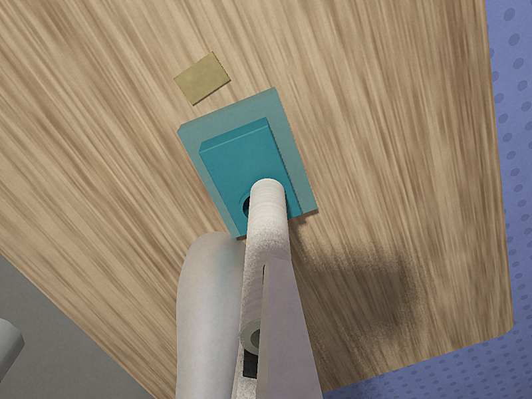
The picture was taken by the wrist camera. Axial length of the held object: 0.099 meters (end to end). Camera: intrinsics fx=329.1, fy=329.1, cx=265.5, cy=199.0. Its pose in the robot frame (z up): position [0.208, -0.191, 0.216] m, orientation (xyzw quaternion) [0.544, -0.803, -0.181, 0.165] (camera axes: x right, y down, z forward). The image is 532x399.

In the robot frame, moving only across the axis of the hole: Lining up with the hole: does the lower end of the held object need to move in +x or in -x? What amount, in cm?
0.78 cm -x
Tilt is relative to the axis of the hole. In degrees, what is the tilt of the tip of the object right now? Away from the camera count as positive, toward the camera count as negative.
-2°
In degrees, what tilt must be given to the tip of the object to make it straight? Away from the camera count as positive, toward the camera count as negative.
+2°
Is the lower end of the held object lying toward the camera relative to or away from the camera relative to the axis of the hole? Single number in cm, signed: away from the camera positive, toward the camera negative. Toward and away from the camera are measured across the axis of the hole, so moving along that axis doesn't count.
-0.95
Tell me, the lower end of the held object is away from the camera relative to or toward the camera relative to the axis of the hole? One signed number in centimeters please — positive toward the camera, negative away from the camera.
+0.95
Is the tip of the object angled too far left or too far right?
Too far right
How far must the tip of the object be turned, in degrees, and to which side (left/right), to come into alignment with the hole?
4 degrees, left
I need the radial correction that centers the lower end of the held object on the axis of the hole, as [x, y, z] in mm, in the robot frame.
[-7.8, 8.0, 0.0]
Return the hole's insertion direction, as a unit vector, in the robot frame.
[0.00, 0.00, -1.00]
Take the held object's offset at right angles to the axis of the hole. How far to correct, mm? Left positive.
5.8 mm
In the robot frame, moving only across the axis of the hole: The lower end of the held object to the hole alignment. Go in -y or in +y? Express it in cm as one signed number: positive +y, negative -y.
+0.80
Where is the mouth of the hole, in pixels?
(259, 207)
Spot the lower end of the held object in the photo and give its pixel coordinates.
(267, 193)
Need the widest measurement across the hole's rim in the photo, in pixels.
34
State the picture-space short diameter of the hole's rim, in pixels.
29
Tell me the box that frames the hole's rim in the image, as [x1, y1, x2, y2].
[242, 192, 276, 222]
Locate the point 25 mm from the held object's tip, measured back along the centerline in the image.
(267, 217)
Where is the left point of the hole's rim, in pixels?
(242, 210)
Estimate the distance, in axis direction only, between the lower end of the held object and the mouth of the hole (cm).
0.10
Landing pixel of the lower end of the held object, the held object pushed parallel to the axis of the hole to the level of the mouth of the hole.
(267, 193)
